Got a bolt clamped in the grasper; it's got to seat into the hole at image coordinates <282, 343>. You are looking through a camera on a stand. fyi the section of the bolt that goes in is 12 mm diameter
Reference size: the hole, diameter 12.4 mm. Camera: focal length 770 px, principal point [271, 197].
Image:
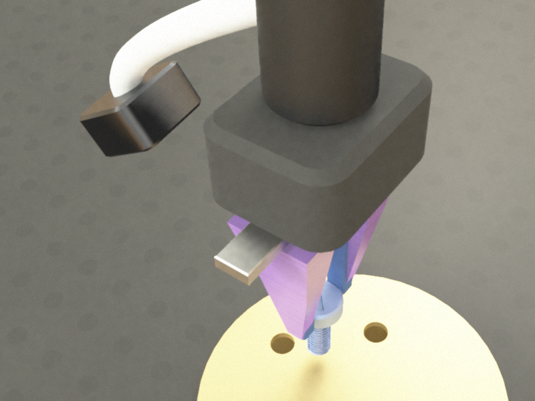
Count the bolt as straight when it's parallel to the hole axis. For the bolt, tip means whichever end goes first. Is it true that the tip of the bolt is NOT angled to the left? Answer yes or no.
no

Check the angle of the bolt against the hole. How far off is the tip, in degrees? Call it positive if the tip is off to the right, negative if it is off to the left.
-3°

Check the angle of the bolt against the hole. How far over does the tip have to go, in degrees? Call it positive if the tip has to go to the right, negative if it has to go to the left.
+3°

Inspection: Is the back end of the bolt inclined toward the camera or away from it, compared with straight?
The back end is inclined 3° away from the camera.

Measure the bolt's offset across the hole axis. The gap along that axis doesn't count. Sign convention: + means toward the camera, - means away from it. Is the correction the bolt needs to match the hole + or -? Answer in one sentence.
The correction is -.

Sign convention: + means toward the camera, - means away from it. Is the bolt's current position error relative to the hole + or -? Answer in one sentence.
The error is +.

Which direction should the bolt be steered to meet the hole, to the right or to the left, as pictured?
It should be steered to the left.
